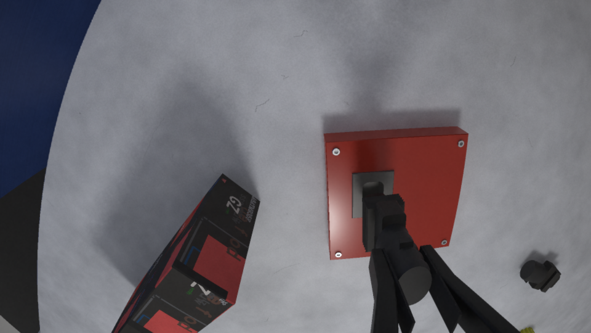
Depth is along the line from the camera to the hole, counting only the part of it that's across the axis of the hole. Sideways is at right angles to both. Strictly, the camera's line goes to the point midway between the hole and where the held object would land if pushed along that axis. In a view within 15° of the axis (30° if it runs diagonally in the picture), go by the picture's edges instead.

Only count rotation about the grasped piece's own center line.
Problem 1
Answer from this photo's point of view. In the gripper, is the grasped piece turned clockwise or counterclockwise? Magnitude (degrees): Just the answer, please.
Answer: Counterclockwise, 5.9°
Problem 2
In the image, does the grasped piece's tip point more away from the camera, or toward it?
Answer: Away
